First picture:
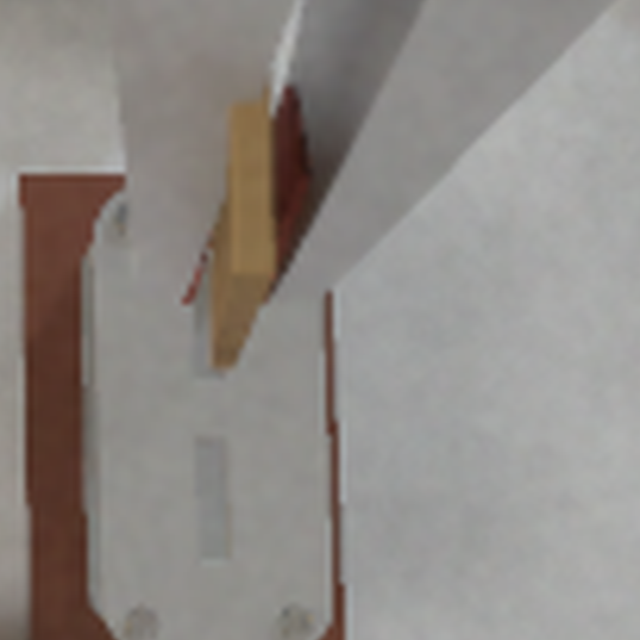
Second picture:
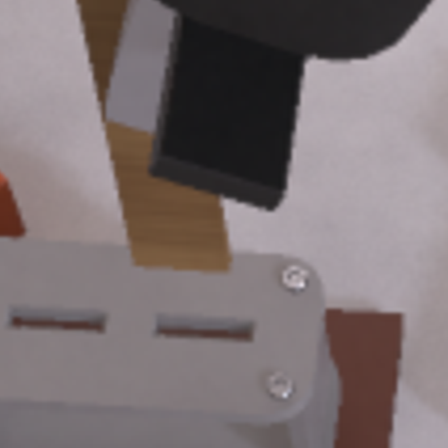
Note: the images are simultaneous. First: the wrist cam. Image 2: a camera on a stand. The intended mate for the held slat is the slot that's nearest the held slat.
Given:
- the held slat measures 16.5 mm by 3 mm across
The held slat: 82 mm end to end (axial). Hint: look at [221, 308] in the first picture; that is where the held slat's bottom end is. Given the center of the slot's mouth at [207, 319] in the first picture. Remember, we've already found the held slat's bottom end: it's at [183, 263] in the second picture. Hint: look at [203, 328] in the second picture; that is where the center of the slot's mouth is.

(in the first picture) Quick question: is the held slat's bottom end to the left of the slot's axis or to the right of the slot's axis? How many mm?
left, 1.1 mm
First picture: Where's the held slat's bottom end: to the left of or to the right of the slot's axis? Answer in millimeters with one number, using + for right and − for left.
-1.1
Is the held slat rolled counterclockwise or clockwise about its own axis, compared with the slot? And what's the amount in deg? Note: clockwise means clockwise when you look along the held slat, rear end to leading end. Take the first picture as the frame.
clockwise, 1 degree
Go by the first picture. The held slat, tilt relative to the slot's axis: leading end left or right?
right
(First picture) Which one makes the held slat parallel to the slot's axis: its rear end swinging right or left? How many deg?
right, 7 degrees
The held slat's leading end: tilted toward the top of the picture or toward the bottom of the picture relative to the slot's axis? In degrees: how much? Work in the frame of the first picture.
0 degrees
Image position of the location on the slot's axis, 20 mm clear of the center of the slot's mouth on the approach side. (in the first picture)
[229, 300]
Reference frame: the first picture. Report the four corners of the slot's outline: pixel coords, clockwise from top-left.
[193, 261], [218, 261], [222, 377], [196, 378]
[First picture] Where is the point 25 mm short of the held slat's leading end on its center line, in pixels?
[227, 279]
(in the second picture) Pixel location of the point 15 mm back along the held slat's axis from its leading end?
[172, 208]
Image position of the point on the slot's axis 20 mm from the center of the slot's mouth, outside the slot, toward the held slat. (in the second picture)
[188, 270]
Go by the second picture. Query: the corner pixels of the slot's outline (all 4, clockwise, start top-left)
[156, 316], [252, 322], [249, 339], [153, 333]
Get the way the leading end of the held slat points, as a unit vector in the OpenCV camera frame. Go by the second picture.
[-0.01, 0.54, 0.84]
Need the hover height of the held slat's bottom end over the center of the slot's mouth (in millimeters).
20.2 mm
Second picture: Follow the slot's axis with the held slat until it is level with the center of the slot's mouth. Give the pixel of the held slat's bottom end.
[198, 322]
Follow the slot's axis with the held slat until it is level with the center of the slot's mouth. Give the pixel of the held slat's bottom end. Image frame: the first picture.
[200, 326]
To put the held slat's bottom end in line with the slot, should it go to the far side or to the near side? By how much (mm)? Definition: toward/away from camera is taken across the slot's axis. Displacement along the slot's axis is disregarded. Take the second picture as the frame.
near side, 1.4 mm
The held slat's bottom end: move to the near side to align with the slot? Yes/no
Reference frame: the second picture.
yes
